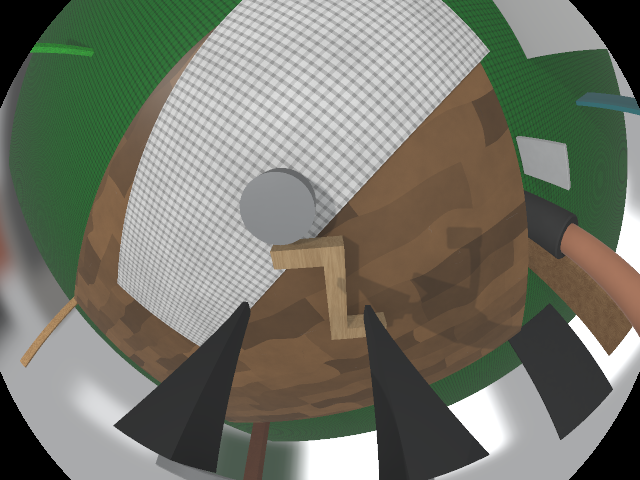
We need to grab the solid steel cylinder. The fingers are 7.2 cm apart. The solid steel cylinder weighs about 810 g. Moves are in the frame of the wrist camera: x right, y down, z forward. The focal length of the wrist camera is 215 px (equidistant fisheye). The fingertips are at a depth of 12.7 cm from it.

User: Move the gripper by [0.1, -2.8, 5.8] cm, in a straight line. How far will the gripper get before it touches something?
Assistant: All the way
